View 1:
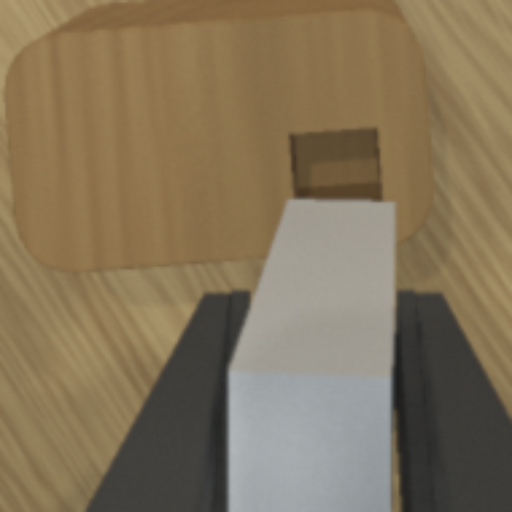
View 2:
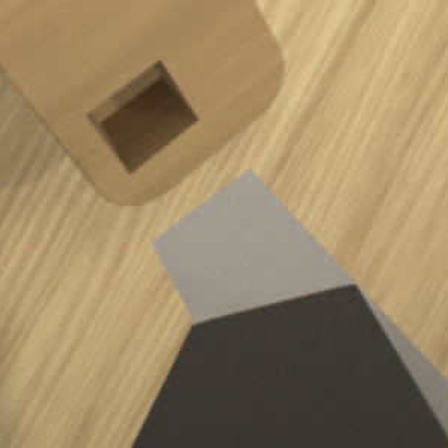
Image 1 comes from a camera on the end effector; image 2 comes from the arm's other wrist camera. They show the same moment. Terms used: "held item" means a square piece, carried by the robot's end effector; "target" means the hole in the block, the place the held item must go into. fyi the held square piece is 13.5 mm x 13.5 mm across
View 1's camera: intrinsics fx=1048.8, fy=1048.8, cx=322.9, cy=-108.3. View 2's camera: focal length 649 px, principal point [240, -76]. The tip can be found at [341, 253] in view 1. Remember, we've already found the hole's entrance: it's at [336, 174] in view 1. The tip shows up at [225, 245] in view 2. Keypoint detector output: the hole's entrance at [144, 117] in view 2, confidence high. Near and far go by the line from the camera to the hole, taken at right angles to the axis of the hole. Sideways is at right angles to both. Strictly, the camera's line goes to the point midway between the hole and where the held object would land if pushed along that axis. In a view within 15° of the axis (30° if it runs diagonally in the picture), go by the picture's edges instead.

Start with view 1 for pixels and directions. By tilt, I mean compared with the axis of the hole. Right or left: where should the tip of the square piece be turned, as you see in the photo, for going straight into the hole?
left
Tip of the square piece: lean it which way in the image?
Left
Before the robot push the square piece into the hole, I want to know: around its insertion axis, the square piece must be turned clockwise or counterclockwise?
Counterclockwise
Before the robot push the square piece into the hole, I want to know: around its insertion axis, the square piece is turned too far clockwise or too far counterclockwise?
Too far clockwise
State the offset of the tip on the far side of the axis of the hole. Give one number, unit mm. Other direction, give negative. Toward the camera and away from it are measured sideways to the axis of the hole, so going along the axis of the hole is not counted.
1
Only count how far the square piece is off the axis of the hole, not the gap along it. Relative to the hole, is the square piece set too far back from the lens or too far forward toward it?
Too far back from the lens, 1 mm.
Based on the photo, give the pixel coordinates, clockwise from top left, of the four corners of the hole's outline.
[288, 134], [377, 127], [384, 215], [295, 222]
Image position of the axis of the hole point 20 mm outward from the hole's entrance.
[338, 217]
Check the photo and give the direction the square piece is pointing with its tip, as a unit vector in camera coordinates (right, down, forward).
[0.08, -0.02, 1.00]
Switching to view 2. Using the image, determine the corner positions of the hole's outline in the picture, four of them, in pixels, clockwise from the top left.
[85, 115], [160, 59], [199, 119], [129, 175]
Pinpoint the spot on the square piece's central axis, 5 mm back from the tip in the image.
[243, 271]
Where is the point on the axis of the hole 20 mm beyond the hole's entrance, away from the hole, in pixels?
[195, 187]
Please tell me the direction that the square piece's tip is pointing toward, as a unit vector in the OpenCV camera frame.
[-0.43, -0.14, 0.89]
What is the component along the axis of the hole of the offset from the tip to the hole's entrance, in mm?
31
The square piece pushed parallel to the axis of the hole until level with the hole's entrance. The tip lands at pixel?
[139, 122]
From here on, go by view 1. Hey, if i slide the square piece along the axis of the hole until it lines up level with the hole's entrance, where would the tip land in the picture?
[338, 181]
